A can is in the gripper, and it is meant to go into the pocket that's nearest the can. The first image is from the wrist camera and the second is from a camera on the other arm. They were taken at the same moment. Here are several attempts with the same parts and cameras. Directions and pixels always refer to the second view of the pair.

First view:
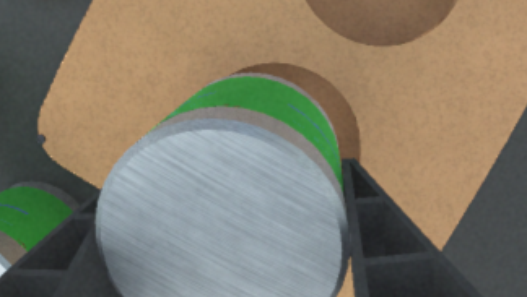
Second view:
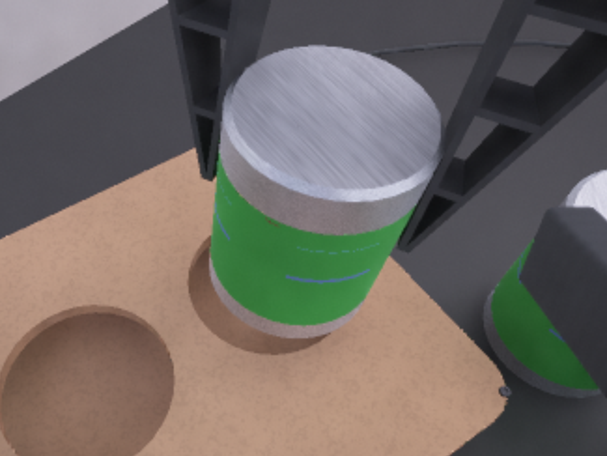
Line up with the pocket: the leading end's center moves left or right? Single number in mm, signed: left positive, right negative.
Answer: 6.7
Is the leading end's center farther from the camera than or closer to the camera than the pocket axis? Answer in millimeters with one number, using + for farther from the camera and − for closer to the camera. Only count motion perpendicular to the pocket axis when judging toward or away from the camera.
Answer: -2.6
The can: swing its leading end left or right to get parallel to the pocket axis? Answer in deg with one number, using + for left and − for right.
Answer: -4

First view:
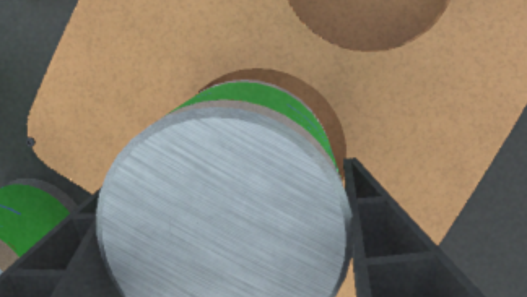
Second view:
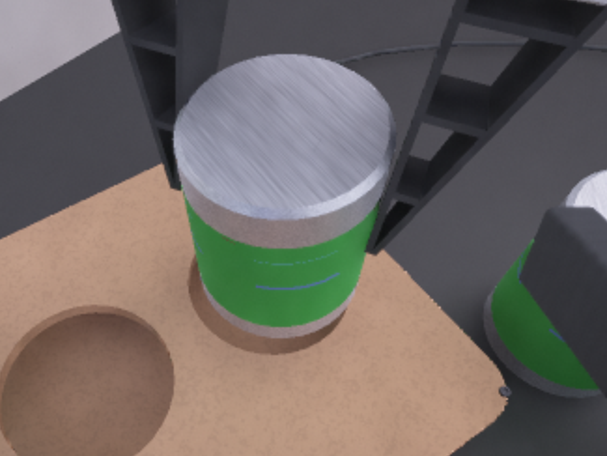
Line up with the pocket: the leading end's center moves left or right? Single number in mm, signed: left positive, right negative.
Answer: 3.1
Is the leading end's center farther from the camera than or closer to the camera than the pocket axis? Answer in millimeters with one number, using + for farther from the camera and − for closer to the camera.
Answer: -1.0
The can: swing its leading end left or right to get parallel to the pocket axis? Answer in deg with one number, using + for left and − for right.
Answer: 4

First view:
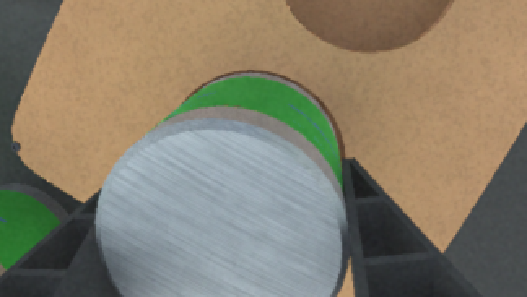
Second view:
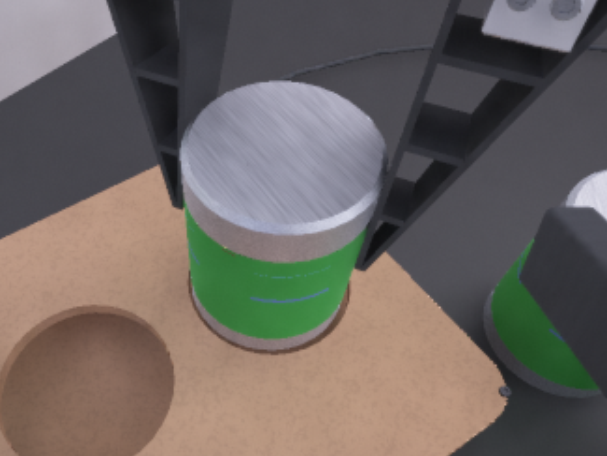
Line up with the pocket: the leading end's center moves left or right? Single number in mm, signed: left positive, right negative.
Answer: -0.7
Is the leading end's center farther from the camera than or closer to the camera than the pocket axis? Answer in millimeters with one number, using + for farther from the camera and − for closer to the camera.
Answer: -1.8
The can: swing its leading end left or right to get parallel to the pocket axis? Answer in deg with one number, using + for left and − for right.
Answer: 0

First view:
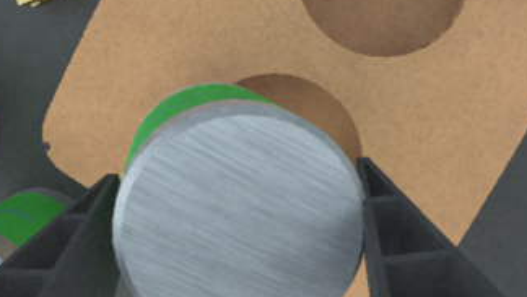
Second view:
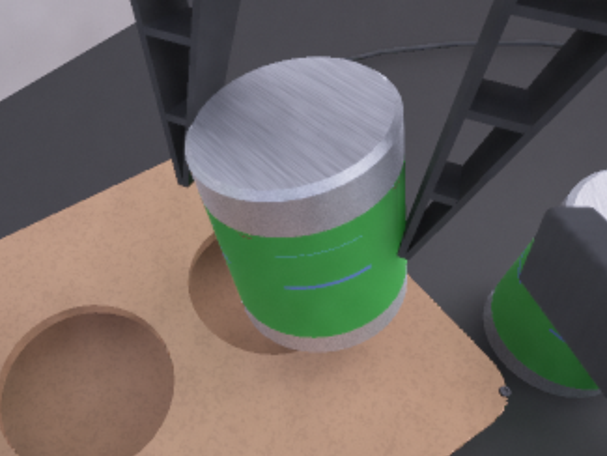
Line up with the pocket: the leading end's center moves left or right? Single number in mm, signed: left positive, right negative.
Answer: 20.1
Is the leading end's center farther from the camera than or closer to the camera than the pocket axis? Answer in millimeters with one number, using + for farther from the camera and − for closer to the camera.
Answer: -5.5
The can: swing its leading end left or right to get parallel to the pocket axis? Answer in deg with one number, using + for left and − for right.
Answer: 16

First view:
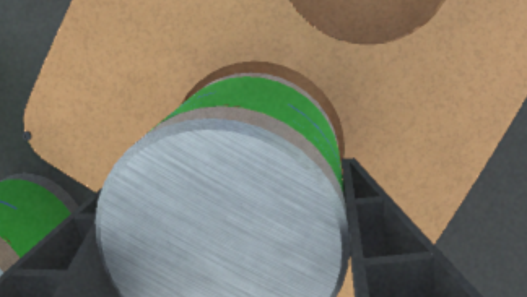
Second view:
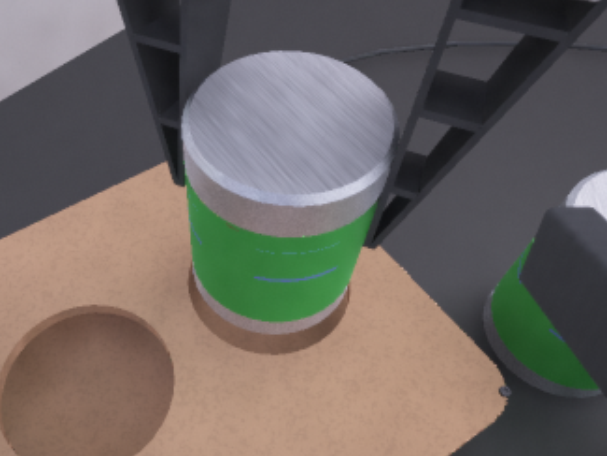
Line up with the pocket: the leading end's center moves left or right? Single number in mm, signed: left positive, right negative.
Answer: 0.0
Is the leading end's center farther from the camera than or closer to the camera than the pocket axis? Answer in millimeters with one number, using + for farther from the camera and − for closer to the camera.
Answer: 0.0
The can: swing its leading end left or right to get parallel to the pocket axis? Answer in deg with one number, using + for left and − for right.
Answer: 0
